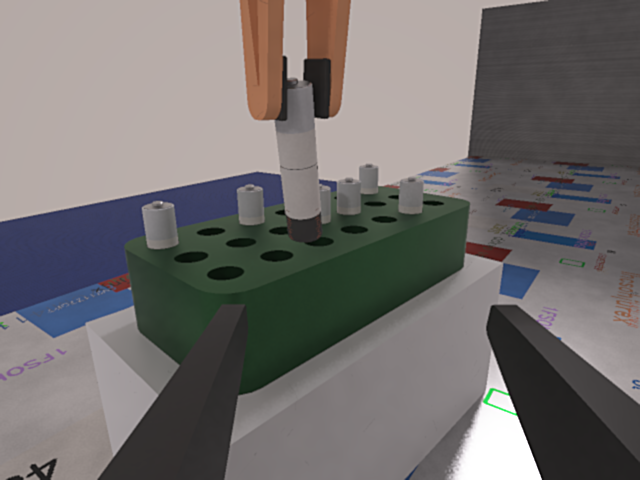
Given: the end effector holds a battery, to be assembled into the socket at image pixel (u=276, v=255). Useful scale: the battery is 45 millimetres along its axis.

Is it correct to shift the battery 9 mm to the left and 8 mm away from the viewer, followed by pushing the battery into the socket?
Not yet. Tilt the battery's top 4.1 degrees to the right and 12.6 degrees away from the viewer, pivoting on its tip. Then make that move, and guide it straight in.
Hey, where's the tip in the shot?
(305, 234)
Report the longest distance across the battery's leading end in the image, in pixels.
33 px
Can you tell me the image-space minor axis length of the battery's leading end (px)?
17 px
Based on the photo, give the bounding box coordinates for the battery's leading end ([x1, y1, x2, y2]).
[289, 226, 321, 243]
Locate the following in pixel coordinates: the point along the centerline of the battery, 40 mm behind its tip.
(292, 100)
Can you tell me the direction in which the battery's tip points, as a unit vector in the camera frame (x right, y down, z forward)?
[0.06, 0.85, 0.52]
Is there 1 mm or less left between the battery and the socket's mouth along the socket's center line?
no
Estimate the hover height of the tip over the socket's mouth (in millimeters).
9 mm
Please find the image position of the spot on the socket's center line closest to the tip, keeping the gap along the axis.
(275, 228)
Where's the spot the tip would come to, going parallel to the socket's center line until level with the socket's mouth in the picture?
(306, 263)
